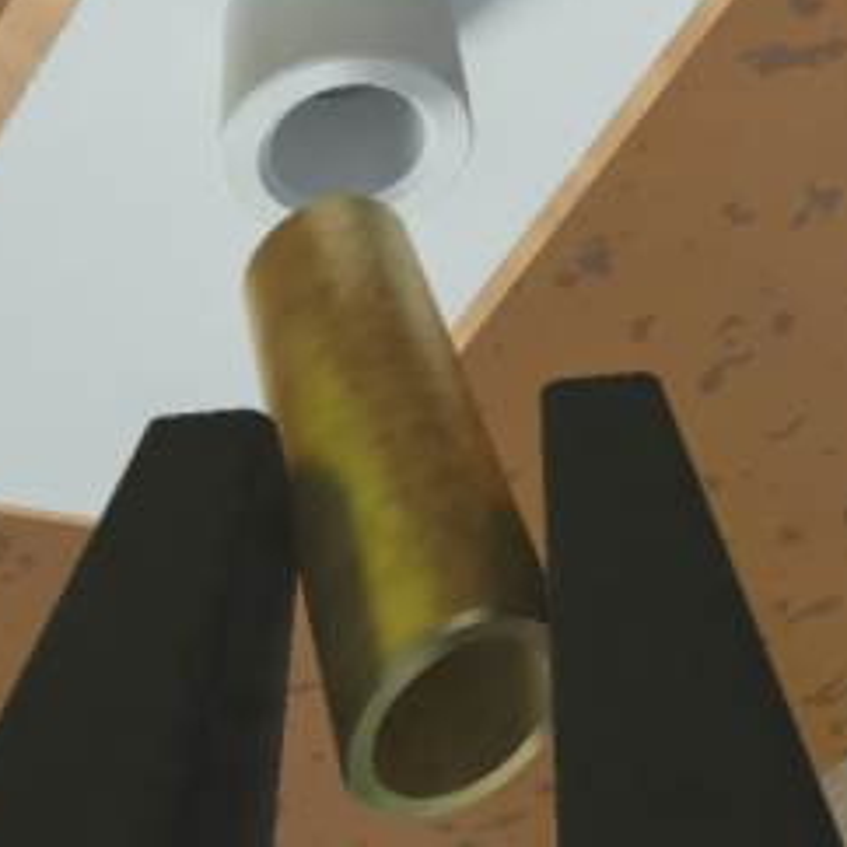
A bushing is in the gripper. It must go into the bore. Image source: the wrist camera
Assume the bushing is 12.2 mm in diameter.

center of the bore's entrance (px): [348, 153]
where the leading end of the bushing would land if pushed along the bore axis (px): [322, 145]
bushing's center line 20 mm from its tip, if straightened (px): [345, 585]

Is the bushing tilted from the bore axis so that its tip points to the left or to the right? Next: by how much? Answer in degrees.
left, 10 degrees

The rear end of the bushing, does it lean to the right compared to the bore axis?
yes
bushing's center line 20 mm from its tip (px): [405, 525]
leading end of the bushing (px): [328, 272]

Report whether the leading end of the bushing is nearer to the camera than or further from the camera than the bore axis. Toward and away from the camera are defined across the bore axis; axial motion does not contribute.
nearer

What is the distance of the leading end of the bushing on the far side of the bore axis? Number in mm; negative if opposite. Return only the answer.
-1.2
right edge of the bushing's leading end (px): [411, 247]

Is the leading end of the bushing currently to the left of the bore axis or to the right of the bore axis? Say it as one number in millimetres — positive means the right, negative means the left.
-2.1

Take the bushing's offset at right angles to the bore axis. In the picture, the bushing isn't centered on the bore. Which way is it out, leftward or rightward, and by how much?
Leftward, 2.1 mm
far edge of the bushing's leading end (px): [335, 342]

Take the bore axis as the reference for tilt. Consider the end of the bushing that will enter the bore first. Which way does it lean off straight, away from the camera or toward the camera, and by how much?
Away from the camera, 10°
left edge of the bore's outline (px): [268, 165]
